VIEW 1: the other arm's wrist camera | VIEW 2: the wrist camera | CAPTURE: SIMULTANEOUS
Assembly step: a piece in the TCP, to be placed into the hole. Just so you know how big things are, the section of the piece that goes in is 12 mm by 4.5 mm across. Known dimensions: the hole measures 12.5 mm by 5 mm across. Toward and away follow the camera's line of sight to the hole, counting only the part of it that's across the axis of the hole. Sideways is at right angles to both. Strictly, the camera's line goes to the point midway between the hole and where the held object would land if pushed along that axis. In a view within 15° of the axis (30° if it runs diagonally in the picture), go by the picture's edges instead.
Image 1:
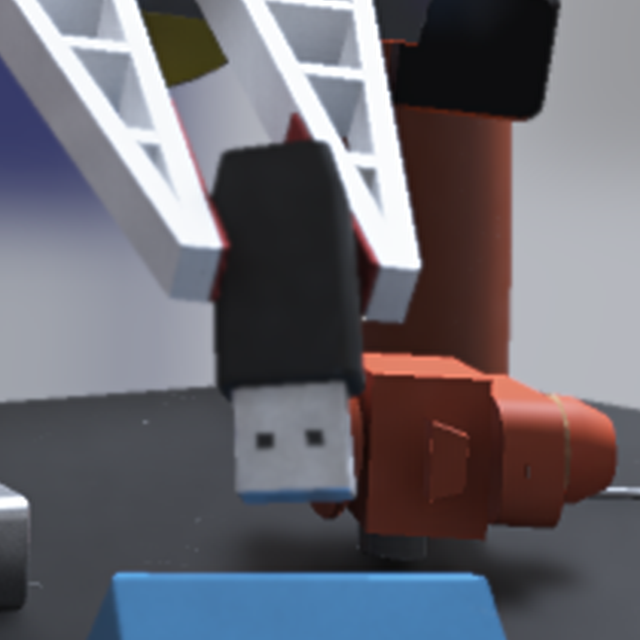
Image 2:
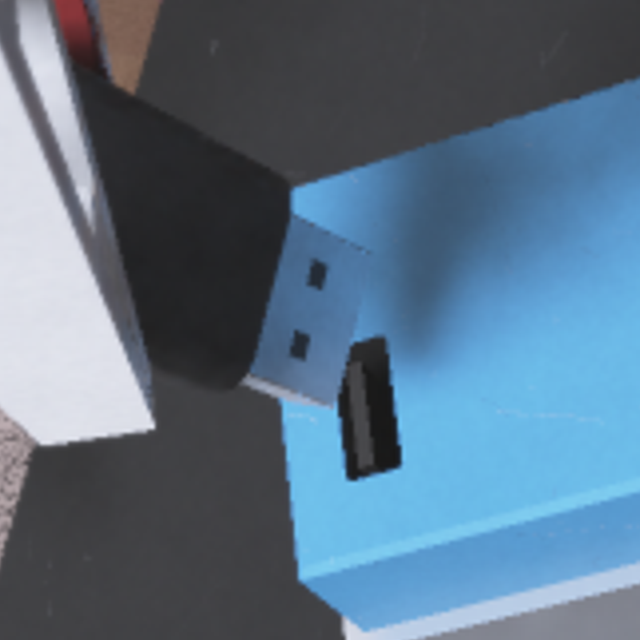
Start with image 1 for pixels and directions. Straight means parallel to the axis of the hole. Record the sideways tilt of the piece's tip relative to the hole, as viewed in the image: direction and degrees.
Left, 10°
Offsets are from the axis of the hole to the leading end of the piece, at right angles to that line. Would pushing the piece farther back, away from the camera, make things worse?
Yes
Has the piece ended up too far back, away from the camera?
Yes
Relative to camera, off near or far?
Far
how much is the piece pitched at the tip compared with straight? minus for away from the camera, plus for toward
-13°
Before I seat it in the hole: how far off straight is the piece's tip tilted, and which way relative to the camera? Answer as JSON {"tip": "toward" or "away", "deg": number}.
{"tip": "away", "deg": 13}
